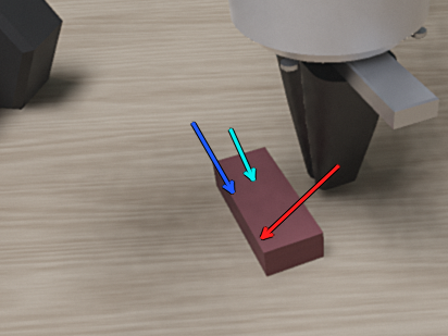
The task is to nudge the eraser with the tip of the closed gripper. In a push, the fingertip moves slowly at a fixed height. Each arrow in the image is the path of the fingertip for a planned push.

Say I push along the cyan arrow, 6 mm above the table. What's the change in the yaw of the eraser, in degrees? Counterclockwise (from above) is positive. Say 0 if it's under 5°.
0
